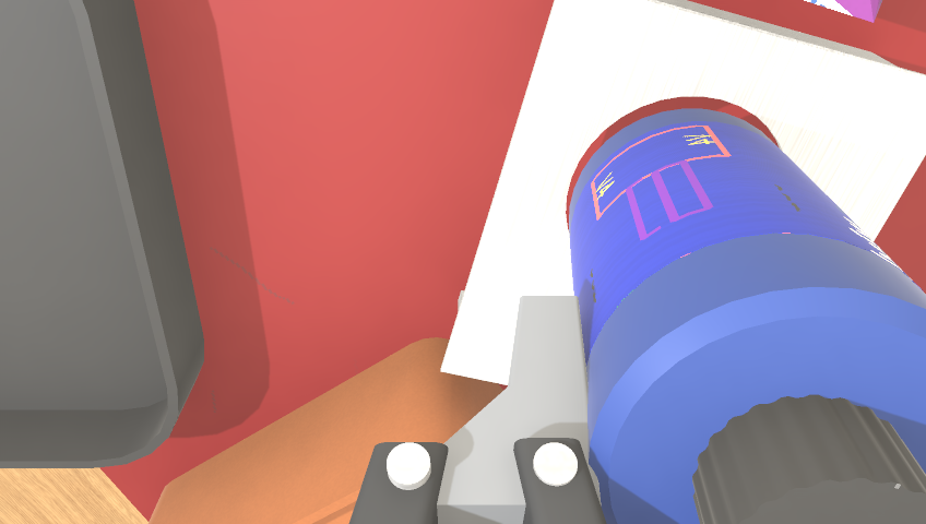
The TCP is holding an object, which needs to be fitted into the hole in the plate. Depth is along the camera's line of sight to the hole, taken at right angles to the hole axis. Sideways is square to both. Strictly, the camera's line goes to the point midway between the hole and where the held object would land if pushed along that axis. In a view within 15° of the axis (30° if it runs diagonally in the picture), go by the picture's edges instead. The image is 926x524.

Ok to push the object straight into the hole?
Not yet. Swing the object's tail end 8° away from the camera, pivoting on its leading end. Shift the object 0.002 m away from the camera. Then guide it straight in.

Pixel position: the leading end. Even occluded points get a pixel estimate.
(679, 215)

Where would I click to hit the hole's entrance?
(676, 203)

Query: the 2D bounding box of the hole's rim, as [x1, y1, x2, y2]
[566, 97, 788, 295]

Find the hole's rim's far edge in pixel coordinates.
(719, 282)

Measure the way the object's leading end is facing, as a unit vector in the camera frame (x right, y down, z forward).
[0.10, -0.41, 0.91]

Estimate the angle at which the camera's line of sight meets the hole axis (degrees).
30°

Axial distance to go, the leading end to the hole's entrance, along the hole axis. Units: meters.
0.008 m

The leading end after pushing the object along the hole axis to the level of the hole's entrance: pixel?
(669, 197)

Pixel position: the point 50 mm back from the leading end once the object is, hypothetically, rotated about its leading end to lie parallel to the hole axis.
(770, 380)
